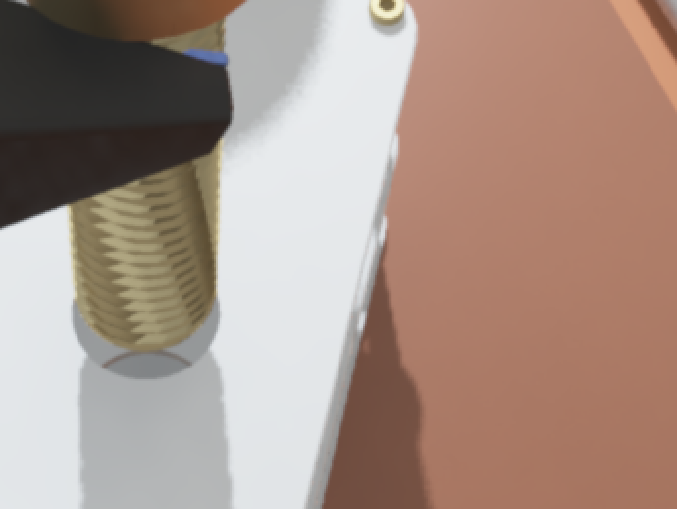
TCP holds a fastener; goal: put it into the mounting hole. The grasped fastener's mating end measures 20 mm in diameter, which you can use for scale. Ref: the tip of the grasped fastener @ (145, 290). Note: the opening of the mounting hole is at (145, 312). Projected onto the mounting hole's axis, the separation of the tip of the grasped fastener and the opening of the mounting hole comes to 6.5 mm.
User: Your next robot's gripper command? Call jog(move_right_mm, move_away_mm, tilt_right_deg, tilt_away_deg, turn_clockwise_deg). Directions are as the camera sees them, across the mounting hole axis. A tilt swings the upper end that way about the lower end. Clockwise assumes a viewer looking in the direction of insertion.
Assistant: jog(0.0, 0.0, 0, 0, 0)
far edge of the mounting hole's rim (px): (144, 247)
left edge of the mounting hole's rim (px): (71, 314)
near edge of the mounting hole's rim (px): (147, 379)
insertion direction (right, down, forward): [-0.02, 0.46, 0.89]
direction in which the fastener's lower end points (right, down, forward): [-0.02, 0.45, 0.89]
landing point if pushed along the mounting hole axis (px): (145, 312)
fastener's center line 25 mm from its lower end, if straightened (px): (143, 198)
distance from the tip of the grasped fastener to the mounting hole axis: 0 mm
